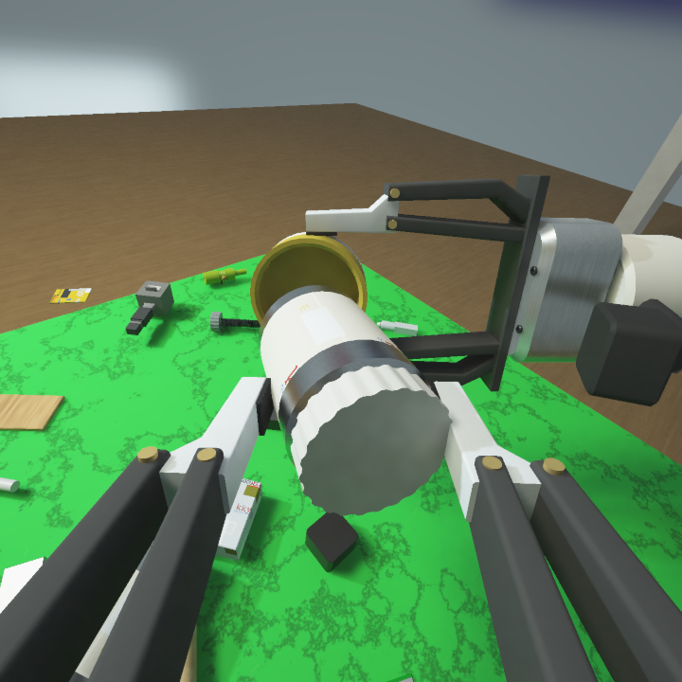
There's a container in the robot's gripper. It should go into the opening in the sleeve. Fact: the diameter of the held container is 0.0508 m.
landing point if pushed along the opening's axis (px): [317, 313]
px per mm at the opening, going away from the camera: 1.8
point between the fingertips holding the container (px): [349, 395]

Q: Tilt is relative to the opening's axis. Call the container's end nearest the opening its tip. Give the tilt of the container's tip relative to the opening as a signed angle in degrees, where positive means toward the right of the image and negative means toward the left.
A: -20°

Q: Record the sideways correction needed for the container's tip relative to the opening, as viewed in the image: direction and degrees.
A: Right, 20°
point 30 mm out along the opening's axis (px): [301, 317]

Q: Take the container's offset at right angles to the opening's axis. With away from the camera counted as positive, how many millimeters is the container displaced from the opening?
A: 6.6 mm
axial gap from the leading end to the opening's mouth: 30.1 mm
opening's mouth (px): [308, 298]
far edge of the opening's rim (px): [295, 341]
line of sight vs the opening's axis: 19 degrees
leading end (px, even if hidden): [312, 334]
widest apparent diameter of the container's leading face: 98 px
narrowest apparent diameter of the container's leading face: 85 px
